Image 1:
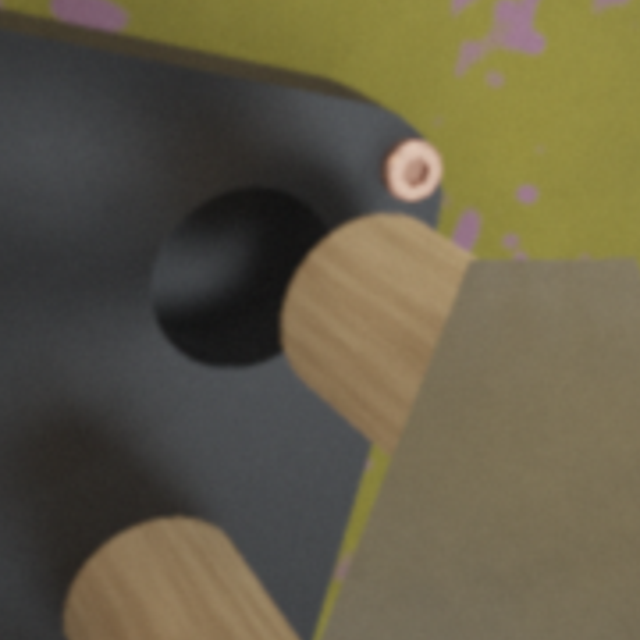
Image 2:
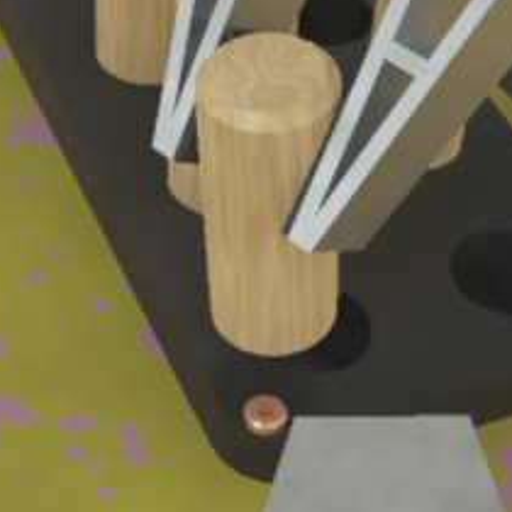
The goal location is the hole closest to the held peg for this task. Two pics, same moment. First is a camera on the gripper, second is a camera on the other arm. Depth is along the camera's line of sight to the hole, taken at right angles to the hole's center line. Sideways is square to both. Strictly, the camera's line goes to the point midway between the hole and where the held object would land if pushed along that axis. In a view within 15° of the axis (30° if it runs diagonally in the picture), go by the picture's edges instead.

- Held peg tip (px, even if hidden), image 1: x=359, y=299
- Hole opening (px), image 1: x=245, y=279
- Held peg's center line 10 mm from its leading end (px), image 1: x=416, y=341
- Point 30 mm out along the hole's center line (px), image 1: x=378, y=411
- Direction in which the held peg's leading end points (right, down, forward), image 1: [-0.57, -0.34, 0.75]
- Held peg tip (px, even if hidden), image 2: x=274, y=313
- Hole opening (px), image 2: x=311, y=326
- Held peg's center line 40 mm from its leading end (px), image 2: x=268, y=115
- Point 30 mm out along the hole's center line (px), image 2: x=333, y=186
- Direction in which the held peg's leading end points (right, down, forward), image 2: [0.01, 0.65, 0.76]
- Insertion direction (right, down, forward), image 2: [-0.09, 0.68, 0.73]
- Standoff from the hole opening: 0.0084 m
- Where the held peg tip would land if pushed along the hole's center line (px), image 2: x=269, y=350
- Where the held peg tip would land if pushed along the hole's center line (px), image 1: x=324, y=268
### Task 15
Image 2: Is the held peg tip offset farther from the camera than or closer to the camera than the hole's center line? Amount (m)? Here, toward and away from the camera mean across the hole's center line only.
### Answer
Closer, 0.0059 m
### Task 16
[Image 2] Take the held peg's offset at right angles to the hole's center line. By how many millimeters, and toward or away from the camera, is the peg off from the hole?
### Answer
5.9 mm toward the camera.
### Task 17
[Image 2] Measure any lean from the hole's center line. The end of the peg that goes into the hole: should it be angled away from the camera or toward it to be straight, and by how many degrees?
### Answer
Toward the camera, 3°
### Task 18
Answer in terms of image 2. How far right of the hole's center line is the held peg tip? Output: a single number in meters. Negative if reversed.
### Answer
-0.0058
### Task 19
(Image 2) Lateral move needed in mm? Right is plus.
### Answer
5.8 mm
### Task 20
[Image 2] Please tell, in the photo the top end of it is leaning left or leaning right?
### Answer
left
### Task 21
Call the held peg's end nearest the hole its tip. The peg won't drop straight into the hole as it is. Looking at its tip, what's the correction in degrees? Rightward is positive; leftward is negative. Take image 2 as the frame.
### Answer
-6°
